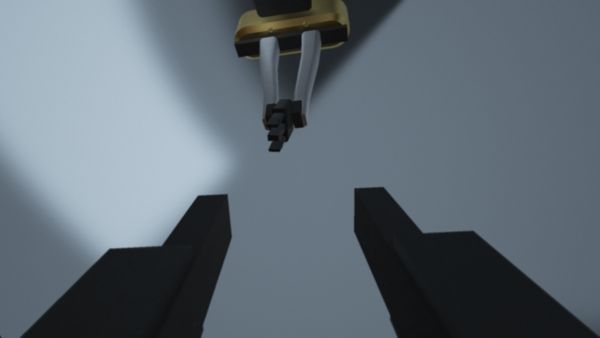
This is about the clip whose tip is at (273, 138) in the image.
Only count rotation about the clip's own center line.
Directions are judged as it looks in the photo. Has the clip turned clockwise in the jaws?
yes
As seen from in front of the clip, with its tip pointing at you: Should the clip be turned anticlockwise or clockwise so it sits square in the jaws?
anticlockwise
